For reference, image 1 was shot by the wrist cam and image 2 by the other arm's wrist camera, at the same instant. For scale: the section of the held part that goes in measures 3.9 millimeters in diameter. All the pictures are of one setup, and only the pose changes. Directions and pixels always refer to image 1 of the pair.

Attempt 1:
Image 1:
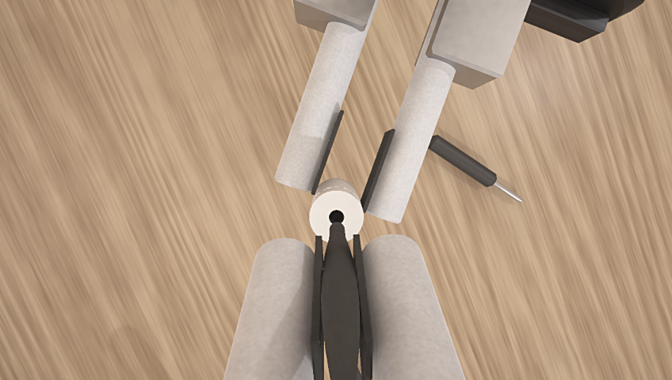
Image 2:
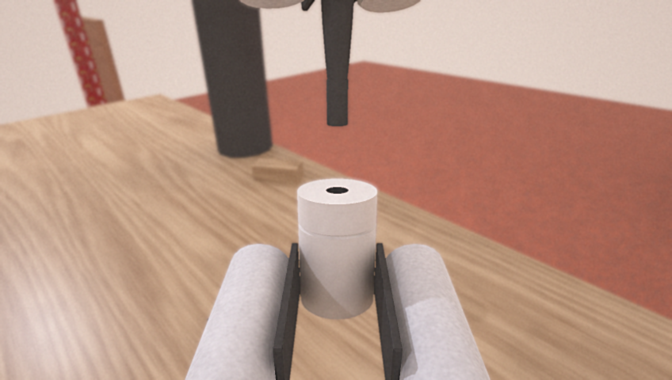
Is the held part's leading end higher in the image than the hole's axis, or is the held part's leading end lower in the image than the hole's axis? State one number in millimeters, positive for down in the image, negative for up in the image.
0.0
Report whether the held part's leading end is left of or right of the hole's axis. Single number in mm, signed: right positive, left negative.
0.0
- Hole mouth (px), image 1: [336, 217]
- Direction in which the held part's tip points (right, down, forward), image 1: [-0.01, -0.19, 0.98]

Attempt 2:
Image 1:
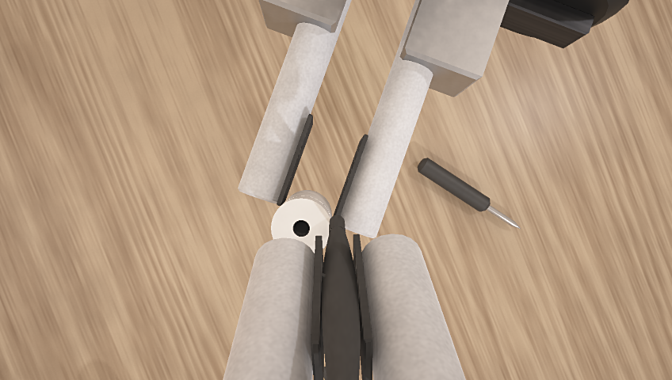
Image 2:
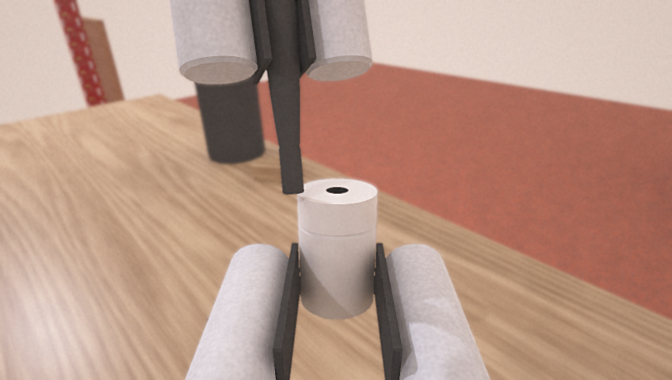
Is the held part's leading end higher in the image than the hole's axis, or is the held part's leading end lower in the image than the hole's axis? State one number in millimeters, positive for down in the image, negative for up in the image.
-1.7
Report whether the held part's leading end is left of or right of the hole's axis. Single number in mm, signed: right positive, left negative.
8.8
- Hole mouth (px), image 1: [301, 228]
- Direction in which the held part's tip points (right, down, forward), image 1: [-0.01, -0.28, 0.96]

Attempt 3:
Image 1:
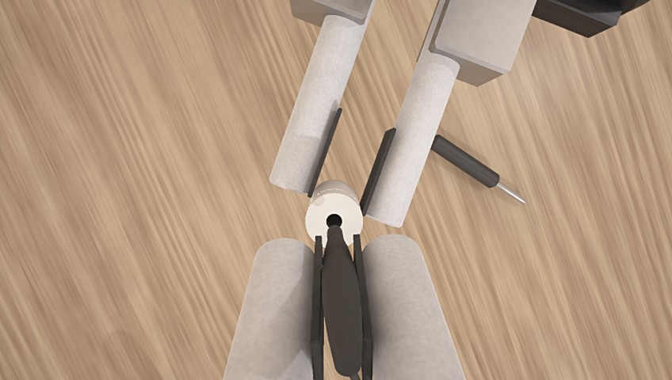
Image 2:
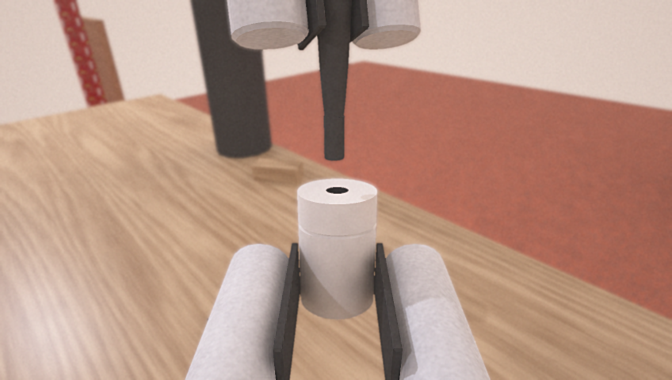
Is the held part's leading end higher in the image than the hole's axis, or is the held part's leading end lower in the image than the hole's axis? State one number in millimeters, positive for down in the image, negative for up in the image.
1.3
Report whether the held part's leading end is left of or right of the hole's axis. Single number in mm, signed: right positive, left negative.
0.1
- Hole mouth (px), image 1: [334, 221]
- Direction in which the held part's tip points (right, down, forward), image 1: [-0.03, -0.15, 0.99]

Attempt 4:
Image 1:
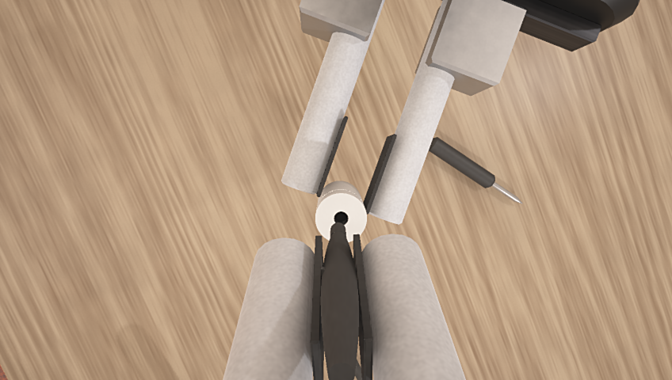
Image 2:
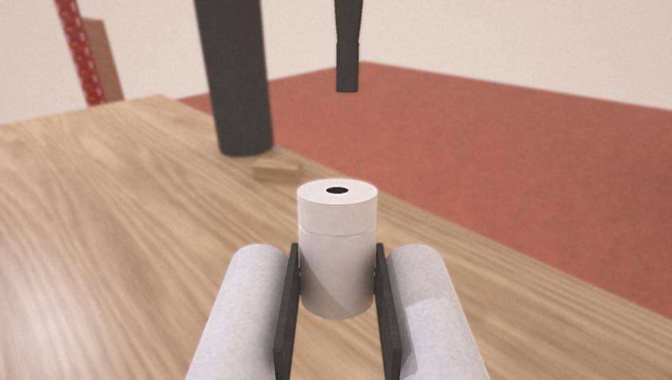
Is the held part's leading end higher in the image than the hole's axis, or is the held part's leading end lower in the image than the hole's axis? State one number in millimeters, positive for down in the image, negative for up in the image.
-1.7
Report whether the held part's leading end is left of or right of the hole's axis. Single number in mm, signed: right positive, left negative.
-1.1
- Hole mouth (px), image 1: [341, 218]
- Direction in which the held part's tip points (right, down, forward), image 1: [0.00, -0.18, 0.98]

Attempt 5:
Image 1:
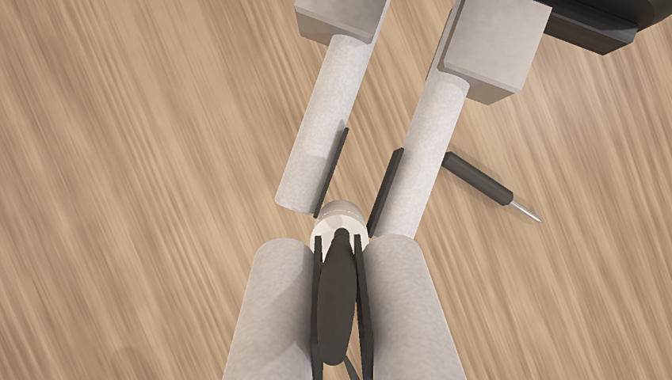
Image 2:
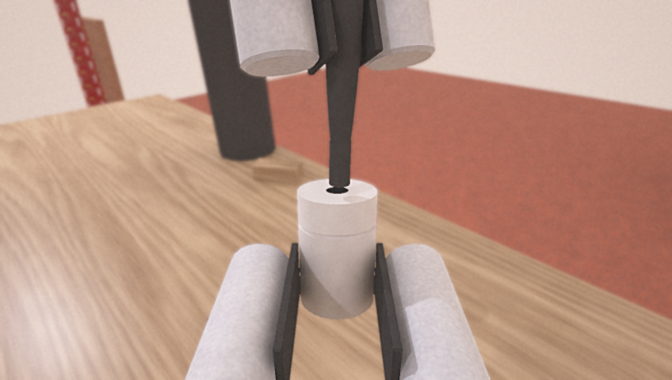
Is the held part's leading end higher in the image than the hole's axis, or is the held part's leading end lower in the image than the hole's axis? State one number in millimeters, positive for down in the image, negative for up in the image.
-2.8
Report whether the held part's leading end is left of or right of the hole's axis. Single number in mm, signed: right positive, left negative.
0.6
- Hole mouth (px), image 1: [339, 243]
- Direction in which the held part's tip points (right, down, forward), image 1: [0.03, -0.12, 0.99]
